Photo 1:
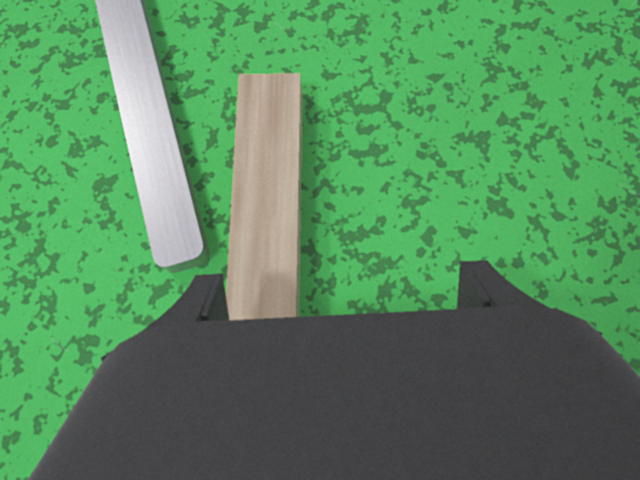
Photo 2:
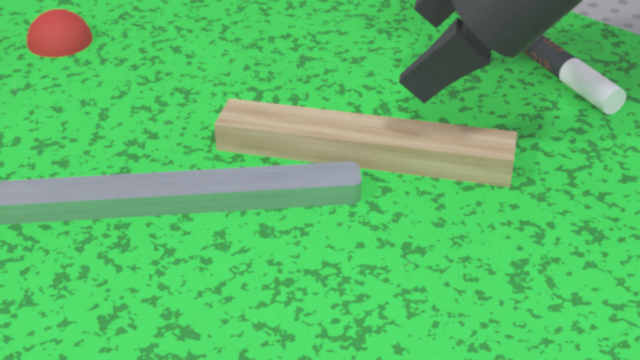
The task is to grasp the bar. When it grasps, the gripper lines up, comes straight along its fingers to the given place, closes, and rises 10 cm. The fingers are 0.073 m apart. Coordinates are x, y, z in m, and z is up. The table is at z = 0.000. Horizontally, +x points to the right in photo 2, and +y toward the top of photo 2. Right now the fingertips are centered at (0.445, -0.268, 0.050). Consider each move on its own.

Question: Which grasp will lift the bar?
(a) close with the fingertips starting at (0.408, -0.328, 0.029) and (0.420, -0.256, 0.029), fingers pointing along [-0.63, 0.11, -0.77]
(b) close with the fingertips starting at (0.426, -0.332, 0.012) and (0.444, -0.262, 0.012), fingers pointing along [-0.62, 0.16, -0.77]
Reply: (b)
